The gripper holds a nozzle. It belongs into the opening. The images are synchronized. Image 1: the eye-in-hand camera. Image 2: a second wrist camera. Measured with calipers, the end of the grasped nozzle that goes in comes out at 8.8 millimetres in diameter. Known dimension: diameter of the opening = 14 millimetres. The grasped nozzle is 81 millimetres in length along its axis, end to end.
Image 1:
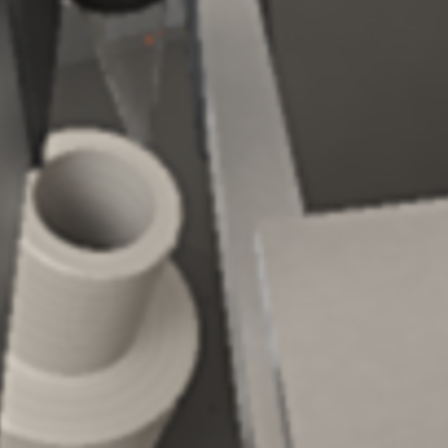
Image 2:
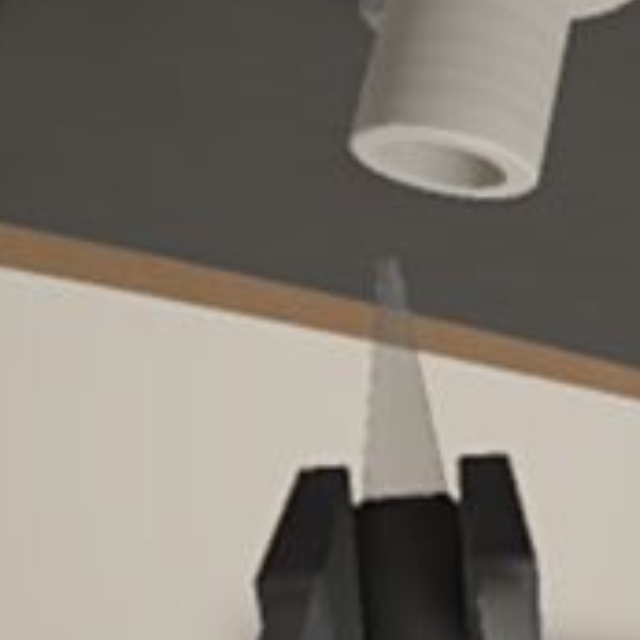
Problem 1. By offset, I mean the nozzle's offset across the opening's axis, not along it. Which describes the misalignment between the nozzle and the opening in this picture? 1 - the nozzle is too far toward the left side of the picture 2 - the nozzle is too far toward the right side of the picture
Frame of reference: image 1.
2

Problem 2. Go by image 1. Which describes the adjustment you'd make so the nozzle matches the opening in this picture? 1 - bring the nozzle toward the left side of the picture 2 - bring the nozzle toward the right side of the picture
1

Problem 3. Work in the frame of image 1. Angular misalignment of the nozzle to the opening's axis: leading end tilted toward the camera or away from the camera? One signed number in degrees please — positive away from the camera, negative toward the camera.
+3.7

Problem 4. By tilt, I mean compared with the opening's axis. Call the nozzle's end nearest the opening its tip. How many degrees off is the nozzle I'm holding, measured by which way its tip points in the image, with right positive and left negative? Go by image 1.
15.0°

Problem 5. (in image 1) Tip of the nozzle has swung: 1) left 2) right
2

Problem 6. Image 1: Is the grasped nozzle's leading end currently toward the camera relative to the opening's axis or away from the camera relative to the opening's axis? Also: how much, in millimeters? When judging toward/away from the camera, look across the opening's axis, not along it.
away, 0.8 mm
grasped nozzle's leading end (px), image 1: [141, 142]
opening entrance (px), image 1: [93, 199]
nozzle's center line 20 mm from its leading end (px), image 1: [124, 9]
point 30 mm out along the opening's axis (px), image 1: [145, 15]
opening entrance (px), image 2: [442, 166]
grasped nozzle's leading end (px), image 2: [388, 260]
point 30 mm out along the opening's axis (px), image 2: [382, 449]
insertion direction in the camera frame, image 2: [0.19, -0.98, 0.03]
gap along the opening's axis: 11.1 mm
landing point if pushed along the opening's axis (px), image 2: [411, 160]
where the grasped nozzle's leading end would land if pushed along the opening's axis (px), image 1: [123, 201]

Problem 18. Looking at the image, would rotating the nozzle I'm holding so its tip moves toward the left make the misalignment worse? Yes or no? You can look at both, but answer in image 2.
Yes

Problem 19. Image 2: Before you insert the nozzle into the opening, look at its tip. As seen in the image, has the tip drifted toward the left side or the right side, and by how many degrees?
The left side, 15.4 degrees
